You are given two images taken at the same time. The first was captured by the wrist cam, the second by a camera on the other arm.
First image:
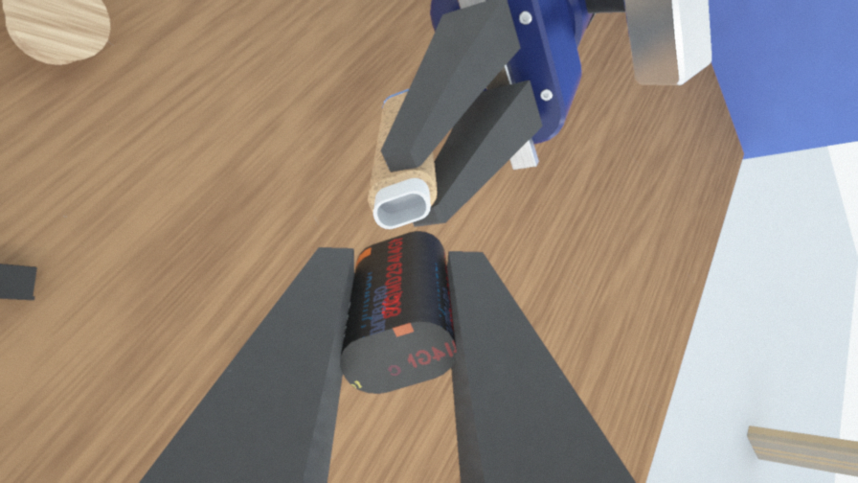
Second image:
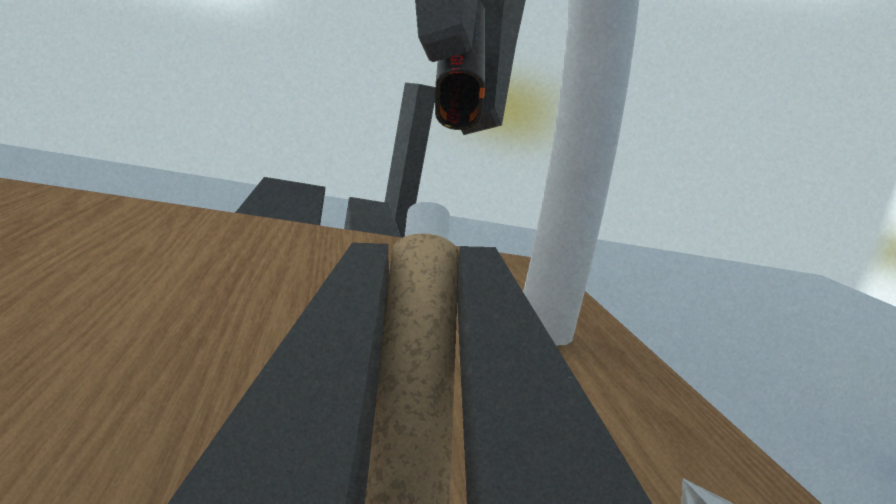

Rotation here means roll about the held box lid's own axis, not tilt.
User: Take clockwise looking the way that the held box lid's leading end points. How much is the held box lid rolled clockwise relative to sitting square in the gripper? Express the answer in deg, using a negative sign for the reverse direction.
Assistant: -22
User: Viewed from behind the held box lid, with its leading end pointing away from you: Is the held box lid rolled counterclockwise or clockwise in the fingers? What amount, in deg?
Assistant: 22° counterclockwise
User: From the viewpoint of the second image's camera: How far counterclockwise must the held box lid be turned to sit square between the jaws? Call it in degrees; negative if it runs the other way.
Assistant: 22
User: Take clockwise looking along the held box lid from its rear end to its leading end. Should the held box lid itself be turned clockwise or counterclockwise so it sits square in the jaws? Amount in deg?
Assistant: 22° clockwise
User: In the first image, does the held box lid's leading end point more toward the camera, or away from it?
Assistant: away
